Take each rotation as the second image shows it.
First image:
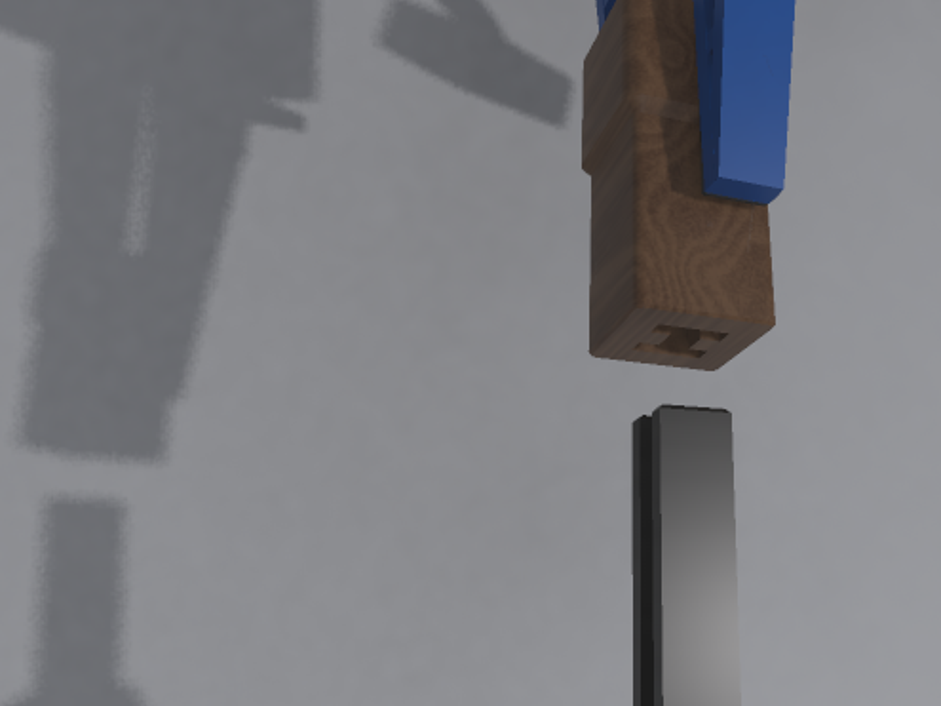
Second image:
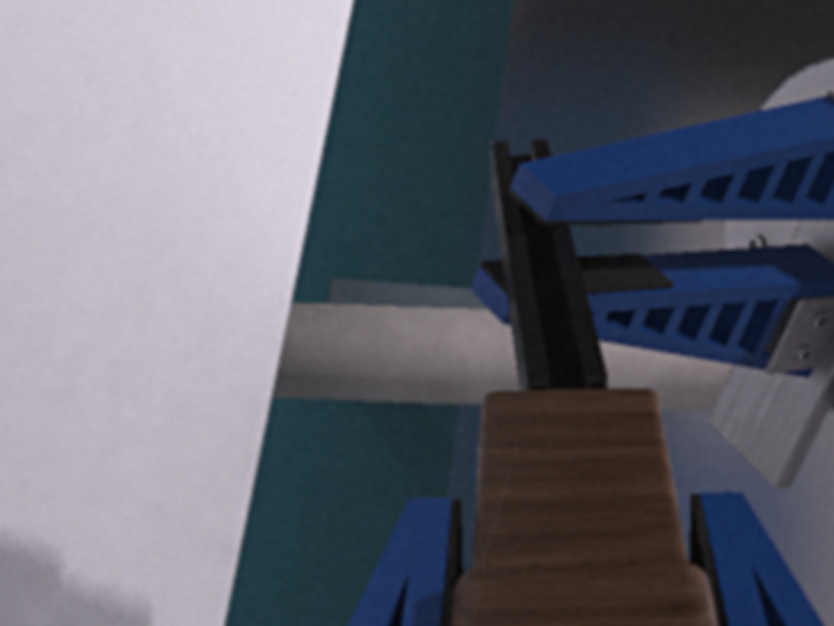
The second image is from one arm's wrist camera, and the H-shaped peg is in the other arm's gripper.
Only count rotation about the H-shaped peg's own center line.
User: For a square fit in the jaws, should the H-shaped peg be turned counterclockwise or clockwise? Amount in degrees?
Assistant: 21° clockwise
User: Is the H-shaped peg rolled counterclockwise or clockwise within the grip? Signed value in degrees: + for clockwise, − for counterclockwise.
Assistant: -21
